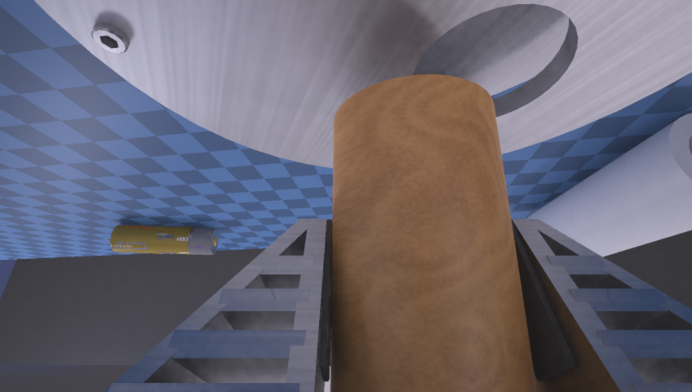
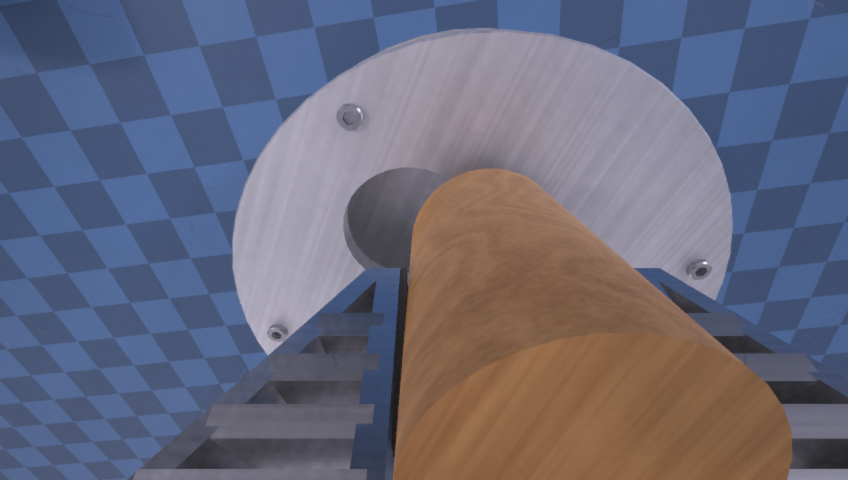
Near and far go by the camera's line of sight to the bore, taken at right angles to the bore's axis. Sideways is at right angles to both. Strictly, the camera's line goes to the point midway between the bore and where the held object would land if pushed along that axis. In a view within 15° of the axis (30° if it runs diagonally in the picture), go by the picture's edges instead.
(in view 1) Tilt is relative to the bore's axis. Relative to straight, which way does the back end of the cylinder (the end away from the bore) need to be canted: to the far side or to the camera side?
Camera side
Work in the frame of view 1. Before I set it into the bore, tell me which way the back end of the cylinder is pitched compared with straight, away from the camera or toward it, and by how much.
Away from the camera by 7°
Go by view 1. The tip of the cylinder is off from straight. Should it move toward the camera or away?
away
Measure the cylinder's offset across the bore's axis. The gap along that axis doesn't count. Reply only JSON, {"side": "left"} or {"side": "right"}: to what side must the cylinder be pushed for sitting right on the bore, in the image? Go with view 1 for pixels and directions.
{"side": "right"}
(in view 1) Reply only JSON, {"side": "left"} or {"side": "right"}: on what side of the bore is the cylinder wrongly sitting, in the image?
{"side": "left"}
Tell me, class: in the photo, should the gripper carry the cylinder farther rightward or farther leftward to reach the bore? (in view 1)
It should carry it farther rightward.
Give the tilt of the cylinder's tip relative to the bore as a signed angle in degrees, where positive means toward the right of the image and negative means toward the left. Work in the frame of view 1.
+3°
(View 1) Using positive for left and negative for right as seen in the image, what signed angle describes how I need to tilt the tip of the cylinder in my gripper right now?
3°
